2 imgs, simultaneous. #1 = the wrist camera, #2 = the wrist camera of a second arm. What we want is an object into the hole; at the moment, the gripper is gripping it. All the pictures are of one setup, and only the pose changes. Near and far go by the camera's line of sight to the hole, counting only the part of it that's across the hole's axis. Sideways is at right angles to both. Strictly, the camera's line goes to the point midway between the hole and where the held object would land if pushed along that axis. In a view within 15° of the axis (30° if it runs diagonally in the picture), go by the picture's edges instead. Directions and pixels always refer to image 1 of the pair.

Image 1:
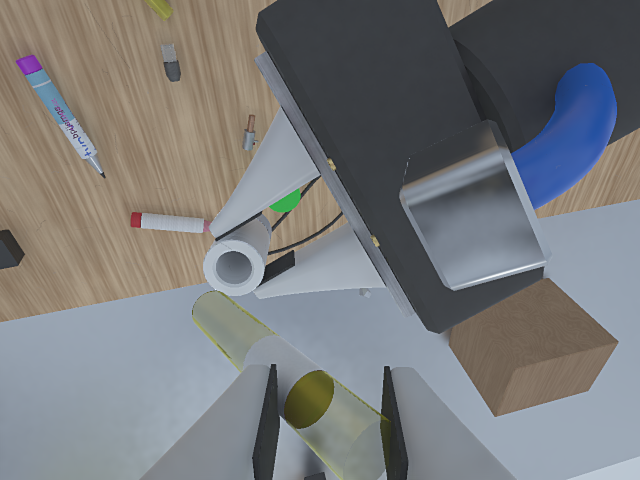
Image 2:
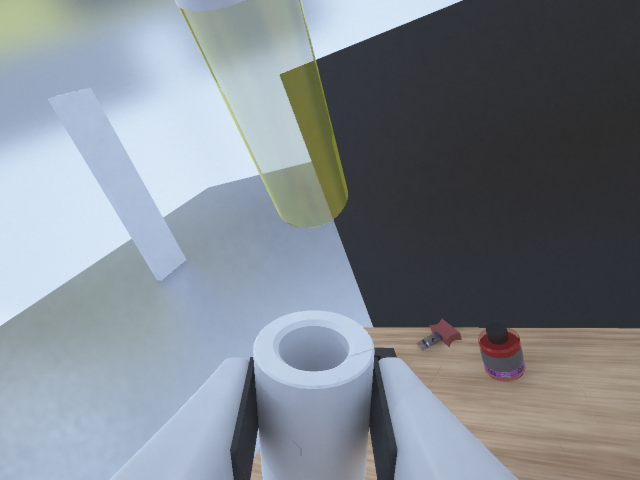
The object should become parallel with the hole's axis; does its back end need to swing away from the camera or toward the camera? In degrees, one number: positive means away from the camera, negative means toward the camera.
+19
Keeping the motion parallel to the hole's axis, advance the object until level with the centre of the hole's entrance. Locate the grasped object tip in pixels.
(225,273)
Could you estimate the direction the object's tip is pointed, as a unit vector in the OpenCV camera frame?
[-0.59, -0.19, 0.79]

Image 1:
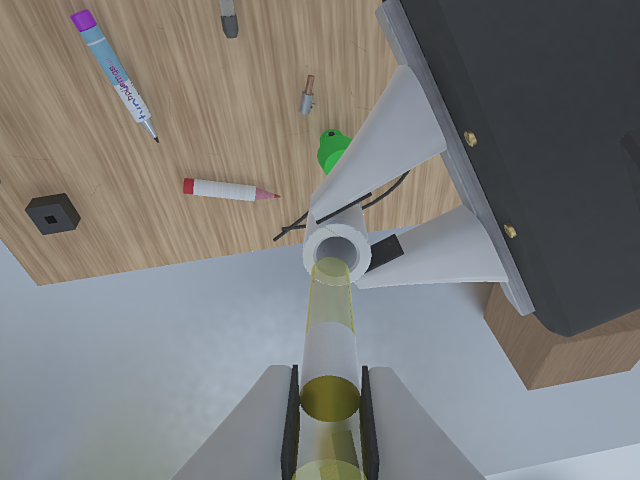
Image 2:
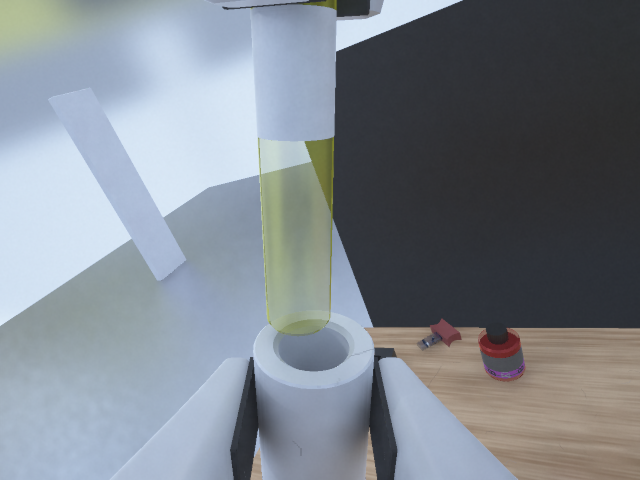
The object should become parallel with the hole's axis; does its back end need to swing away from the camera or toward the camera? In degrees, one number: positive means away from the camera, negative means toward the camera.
0
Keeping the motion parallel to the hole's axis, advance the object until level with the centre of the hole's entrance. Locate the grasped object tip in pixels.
(330,268)
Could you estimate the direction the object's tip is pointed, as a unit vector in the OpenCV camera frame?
[0.04, -0.39, 0.92]

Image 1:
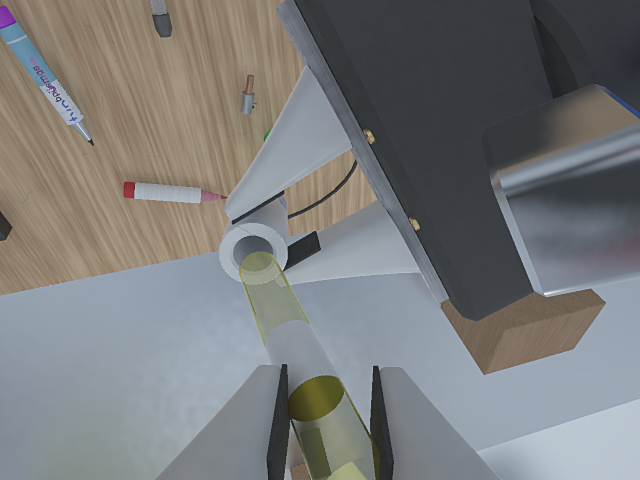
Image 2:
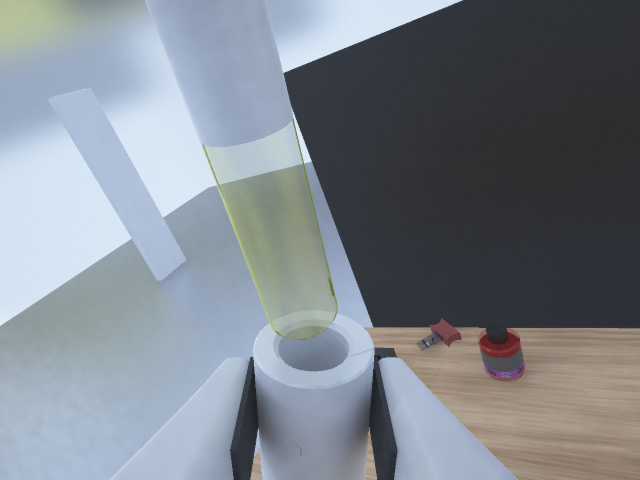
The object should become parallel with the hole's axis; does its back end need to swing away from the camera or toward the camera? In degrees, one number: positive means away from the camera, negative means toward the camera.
-1
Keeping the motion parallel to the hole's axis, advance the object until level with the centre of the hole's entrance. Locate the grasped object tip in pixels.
(259,257)
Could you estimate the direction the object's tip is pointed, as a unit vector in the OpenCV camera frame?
[-0.34, -0.43, 0.83]

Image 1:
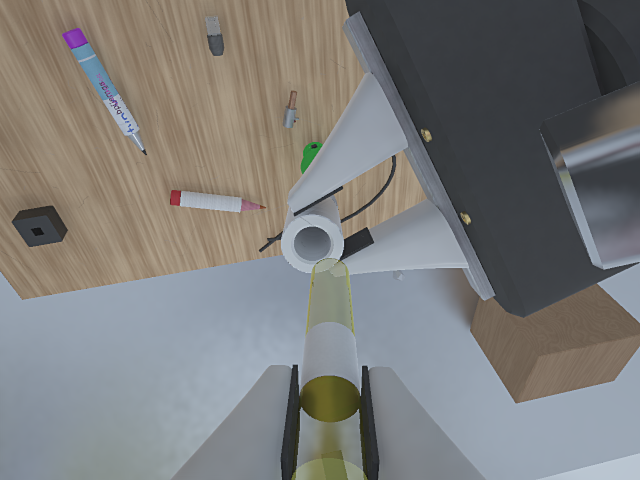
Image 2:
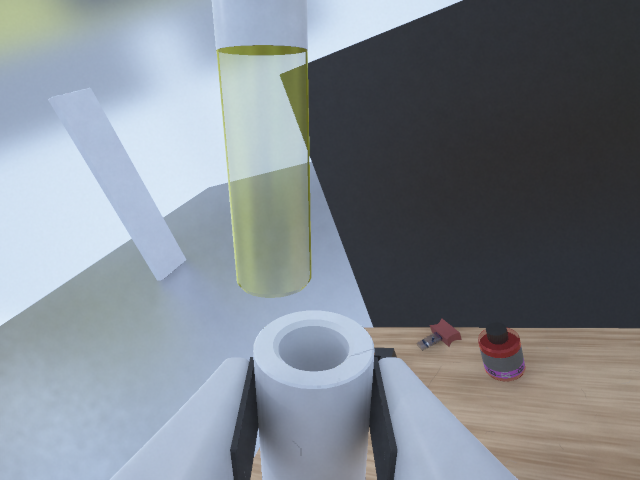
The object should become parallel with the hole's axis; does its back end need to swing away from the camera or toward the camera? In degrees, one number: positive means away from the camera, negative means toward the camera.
-2
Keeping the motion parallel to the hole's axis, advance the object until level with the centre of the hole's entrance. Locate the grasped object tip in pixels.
(328,255)
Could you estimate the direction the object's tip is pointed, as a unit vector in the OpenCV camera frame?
[0.04, -0.38, 0.92]
